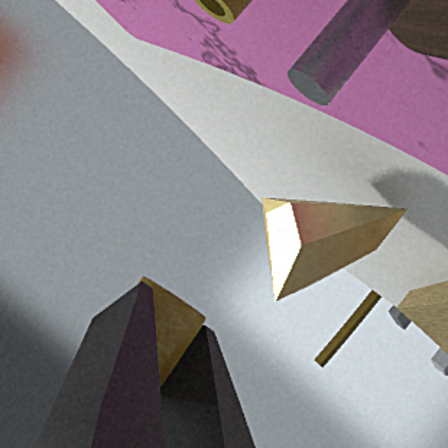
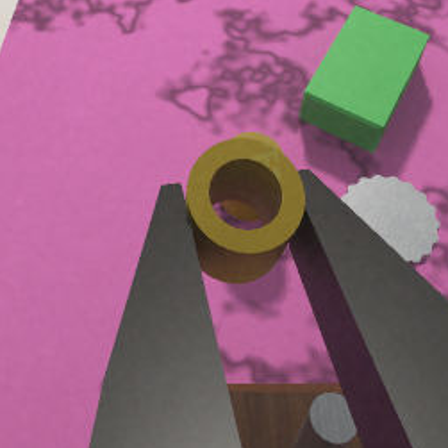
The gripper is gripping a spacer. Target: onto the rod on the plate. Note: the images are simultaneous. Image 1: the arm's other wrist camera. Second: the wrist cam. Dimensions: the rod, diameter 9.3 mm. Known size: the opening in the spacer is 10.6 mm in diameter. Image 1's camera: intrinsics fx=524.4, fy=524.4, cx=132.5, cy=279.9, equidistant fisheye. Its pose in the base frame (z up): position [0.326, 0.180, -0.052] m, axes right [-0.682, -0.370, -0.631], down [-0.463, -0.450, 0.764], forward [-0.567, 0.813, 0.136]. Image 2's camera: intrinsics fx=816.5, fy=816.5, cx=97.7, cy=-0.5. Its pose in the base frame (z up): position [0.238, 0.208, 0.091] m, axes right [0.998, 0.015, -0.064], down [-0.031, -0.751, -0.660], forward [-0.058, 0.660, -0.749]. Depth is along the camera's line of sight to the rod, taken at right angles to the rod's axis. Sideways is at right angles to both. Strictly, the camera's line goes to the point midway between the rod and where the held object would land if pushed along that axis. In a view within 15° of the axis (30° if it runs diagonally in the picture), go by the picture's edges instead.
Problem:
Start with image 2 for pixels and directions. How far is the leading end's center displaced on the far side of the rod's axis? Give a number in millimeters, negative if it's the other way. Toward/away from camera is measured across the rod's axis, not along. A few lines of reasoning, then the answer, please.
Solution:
Image 2: leading end at (232, 231), rod at (334, 417)
Image 1: leading end at (174, 297), rod at (308, 87)
Let g be the gap along the axis, d the offset away from image 2's camera, and s the offset to the right in image 2
s ≈ -26.0 mm
In image 2 it looks 15.0 mm out along the axis: 0.3 g + 0.93 d + 0.22 s = 15.0
In image 1 it looks 52.7 mm out along the axis: 0.94 g + 0.17 d - 0.31 s = 52.7
Solving: g = 46.2 mm, d = 7.4 mm
=> 7.4

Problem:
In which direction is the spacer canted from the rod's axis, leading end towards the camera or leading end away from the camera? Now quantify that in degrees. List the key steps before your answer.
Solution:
Leading end at (232, 231)
20 mm back along its center line: (244, 196)
If it were straight, that would be at (240, 172)
The difference has a component of 20.1 px towards the camera
At about 5.95 px/mm, that's 20.1 / 5.95 = 3.4 mm
Its back end leans asin(3.4 / 20) = 10° that way, so its leading end points away from the camera
=> Away, 10°
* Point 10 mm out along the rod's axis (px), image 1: (274, 128)
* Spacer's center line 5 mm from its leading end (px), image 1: (162, 315)
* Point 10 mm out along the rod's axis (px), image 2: (342, 402)
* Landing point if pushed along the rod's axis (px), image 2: (219, 329)
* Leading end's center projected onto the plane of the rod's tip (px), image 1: (305, 138)
